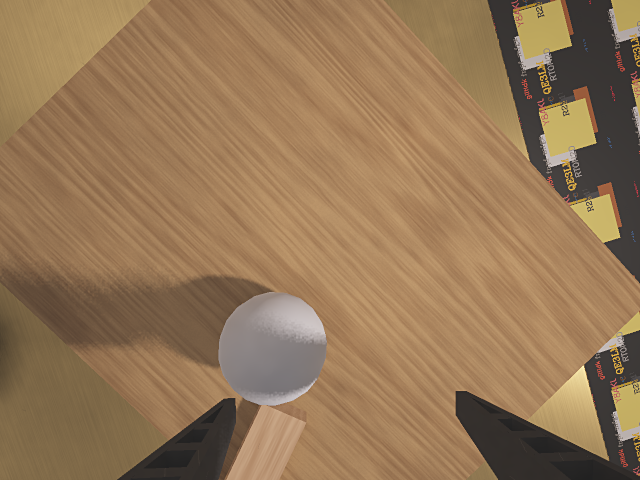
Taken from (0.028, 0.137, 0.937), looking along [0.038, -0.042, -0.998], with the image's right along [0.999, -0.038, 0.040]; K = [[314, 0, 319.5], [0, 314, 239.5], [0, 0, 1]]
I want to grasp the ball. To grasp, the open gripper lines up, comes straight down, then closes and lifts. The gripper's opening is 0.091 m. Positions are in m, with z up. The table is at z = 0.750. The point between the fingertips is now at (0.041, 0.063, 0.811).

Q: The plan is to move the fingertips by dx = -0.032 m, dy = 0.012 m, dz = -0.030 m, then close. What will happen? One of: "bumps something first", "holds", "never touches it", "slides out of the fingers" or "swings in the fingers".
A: holds
